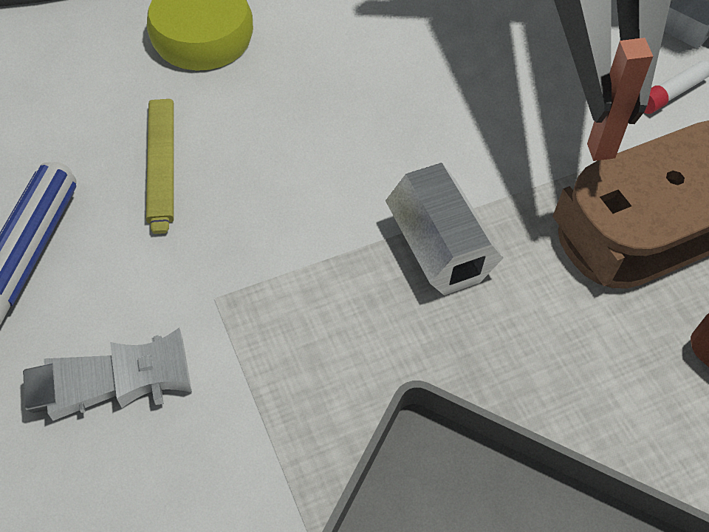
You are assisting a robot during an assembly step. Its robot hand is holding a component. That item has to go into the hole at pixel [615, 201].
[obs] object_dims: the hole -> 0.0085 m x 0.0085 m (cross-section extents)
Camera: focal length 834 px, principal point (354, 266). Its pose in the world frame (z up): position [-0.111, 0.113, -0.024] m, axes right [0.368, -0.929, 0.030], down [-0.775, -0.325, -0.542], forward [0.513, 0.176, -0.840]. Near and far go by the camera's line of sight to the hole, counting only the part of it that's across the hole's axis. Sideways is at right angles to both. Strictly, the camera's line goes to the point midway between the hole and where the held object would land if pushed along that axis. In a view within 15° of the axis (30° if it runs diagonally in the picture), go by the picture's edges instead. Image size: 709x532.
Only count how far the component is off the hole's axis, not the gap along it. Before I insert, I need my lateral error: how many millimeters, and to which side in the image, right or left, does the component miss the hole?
12 mm, left
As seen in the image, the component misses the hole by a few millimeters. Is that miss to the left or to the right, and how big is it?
To the left, 12 mm
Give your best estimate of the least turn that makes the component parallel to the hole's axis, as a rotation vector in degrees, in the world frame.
[3, 3, 0]
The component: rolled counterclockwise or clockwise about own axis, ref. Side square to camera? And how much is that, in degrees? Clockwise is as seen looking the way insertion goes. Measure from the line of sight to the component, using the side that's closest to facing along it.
counterclockwise, 31°
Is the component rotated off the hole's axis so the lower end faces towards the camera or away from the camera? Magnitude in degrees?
away, 3°
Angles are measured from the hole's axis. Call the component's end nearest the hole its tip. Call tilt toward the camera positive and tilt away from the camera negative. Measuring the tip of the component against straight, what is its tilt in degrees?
-3°
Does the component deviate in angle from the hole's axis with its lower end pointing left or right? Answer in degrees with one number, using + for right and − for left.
3
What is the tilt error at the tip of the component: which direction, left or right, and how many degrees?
Right, 3°
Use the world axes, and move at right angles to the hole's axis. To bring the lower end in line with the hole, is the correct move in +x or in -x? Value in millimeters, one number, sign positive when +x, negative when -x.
-10
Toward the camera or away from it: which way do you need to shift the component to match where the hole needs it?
Toward
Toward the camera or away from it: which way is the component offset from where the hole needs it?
Away
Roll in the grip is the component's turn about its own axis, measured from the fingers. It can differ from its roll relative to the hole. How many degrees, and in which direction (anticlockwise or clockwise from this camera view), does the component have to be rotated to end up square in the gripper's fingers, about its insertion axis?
10°, clockwise
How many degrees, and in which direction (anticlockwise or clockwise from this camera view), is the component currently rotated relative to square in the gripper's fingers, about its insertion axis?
10°, anticlockwise
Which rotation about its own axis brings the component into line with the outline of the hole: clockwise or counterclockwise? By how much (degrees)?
counterclockwise, 18°
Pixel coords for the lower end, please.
(601, 151)
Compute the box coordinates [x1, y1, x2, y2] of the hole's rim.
[599, 189, 632, 214]
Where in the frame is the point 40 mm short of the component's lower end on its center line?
(628, 71)
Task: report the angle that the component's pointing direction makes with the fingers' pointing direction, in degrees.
74°
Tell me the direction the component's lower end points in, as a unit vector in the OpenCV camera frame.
[0.03, 0.52, 0.85]
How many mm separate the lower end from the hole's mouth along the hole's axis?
12 mm
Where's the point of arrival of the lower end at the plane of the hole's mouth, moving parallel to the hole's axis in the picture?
(592, 172)
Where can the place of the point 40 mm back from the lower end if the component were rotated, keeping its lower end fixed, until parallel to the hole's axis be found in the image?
(635, 68)
